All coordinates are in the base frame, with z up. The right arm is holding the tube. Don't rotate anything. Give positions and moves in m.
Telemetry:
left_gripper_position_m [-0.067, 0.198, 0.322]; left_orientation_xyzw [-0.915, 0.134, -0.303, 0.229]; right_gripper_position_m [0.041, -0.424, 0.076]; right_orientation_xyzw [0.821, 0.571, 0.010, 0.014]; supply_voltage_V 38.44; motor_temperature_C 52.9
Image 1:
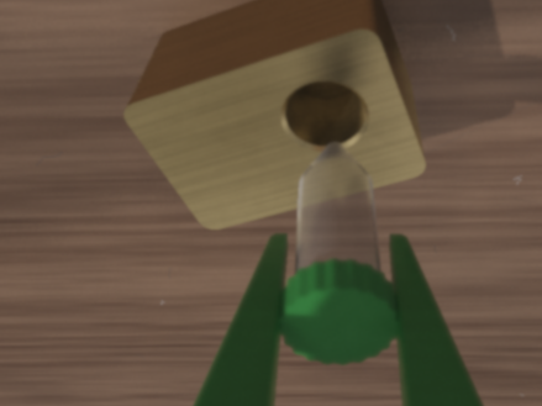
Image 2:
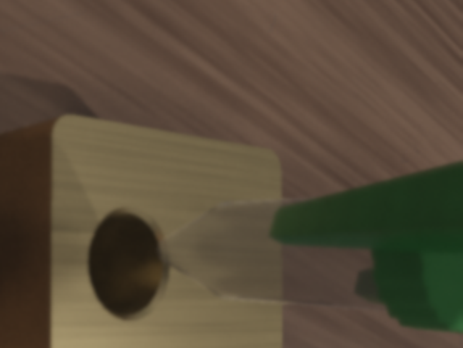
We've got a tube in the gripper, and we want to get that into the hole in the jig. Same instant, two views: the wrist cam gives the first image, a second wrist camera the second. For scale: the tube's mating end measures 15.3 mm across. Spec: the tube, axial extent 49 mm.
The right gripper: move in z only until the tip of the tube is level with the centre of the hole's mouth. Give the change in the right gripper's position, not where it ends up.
[0.000, 0.000, -0.010]
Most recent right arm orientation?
[0.821, 0.571, 0.010, 0.014]
